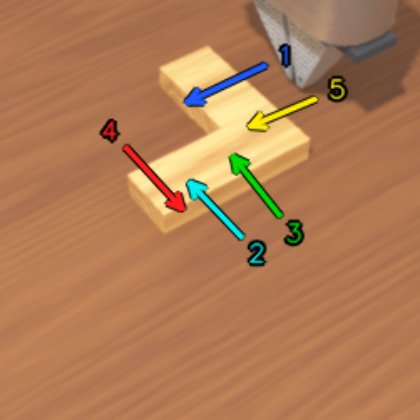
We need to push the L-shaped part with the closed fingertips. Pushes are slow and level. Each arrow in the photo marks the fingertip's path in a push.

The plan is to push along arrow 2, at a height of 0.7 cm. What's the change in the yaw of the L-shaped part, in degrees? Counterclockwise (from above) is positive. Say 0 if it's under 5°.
-16
